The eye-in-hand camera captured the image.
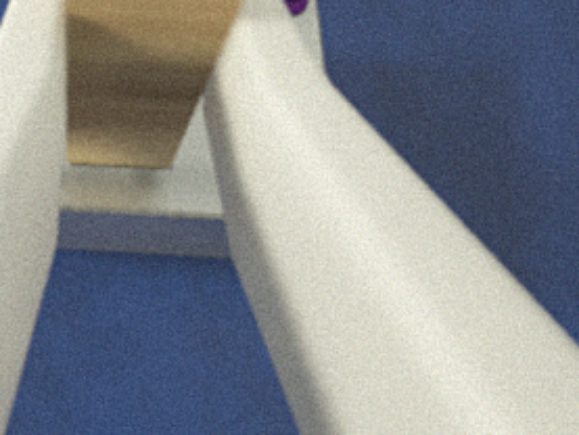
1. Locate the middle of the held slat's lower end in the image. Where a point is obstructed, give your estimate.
(118, 152)

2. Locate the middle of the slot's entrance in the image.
(121, 154)

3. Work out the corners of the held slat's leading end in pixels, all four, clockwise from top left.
(67, 137), (170, 143), (170, 168), (66, 162)

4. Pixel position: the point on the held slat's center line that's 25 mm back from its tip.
(127, 105)

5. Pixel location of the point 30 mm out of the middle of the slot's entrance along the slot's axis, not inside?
(133, 99)

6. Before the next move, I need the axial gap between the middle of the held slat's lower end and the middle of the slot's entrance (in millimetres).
9.0

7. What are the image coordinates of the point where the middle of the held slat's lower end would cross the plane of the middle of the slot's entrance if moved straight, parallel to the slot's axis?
(115, 166)

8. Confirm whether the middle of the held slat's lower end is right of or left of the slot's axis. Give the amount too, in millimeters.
0.7 mm left

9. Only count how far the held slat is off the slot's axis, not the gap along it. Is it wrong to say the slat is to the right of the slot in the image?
Yes

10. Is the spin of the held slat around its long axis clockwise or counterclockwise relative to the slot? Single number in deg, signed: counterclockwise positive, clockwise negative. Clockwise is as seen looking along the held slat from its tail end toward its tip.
0.0

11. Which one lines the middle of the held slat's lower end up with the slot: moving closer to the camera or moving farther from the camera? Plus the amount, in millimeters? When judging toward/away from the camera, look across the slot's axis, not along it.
2.5 mm farther
